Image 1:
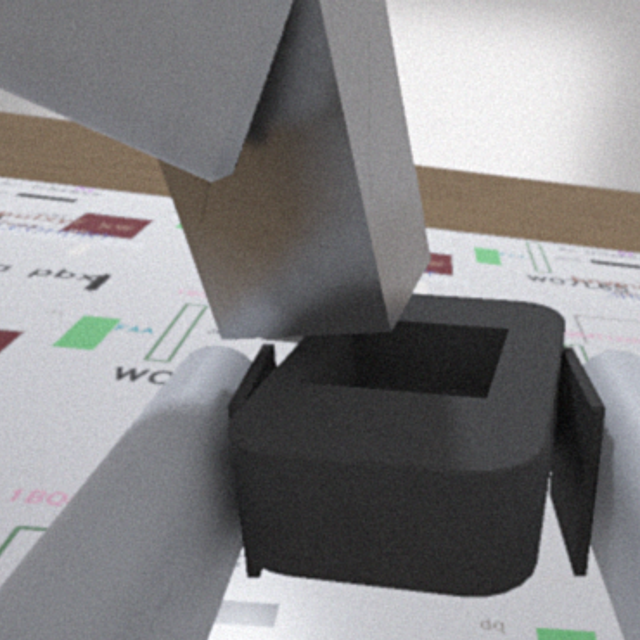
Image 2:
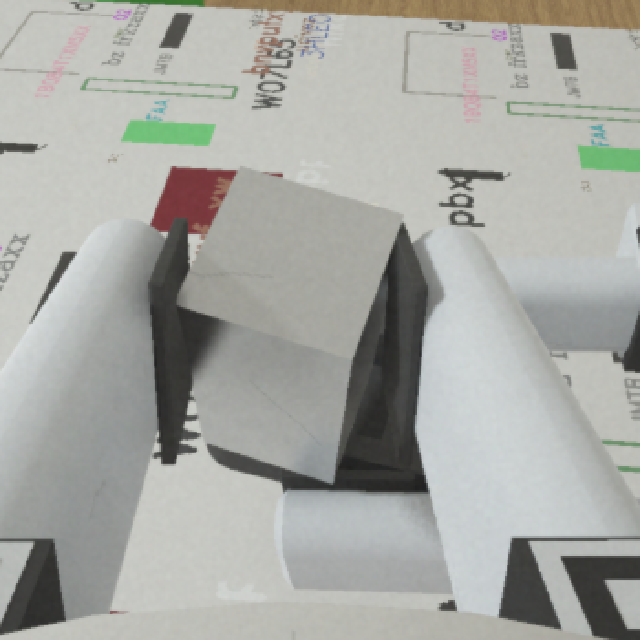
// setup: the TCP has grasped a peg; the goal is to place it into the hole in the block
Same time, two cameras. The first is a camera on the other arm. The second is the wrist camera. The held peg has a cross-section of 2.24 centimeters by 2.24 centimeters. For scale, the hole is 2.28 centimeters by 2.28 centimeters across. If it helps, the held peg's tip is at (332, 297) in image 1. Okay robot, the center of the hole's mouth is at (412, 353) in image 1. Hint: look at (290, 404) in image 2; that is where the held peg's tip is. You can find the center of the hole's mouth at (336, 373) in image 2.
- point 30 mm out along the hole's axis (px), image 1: (407, 101)
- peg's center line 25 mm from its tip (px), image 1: (281, 96)
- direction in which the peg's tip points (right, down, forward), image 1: [0.14, 0.81, 0.57]
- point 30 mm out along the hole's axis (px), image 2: (335, 259)
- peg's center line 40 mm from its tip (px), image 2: (292, 275)
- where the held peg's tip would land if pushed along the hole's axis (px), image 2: (291, 420)
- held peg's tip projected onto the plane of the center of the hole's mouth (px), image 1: (335, 333)

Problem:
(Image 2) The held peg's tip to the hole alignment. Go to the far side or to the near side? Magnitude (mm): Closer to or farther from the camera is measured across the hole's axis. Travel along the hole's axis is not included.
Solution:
far side, 10 mm

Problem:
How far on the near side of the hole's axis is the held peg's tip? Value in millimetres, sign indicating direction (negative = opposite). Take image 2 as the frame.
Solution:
10

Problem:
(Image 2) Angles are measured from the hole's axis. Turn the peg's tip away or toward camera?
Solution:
toward

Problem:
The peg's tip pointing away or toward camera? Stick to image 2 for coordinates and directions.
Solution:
away

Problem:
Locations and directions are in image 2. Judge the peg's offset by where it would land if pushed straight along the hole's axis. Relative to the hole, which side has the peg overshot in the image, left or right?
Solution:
Left

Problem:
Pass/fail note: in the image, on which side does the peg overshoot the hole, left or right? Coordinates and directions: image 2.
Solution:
Left

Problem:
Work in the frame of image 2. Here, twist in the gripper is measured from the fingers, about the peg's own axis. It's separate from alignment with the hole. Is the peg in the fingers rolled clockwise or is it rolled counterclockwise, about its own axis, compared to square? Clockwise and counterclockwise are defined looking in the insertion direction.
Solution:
clockwise

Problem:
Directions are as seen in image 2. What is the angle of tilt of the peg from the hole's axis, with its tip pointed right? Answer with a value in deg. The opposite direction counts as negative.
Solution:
-3

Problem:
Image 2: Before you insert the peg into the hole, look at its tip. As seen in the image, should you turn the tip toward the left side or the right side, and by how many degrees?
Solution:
The right side, 3 degrees

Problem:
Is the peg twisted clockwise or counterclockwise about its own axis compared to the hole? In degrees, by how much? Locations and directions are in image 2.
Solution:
clockwise, 1°

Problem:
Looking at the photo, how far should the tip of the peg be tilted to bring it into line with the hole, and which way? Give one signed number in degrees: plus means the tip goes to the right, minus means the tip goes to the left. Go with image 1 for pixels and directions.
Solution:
-10°

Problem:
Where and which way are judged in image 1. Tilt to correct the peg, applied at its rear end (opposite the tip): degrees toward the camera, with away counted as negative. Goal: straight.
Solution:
-3°

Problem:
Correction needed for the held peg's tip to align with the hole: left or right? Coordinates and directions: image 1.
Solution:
right

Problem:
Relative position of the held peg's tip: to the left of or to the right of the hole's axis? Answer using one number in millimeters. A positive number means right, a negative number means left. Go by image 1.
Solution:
-10
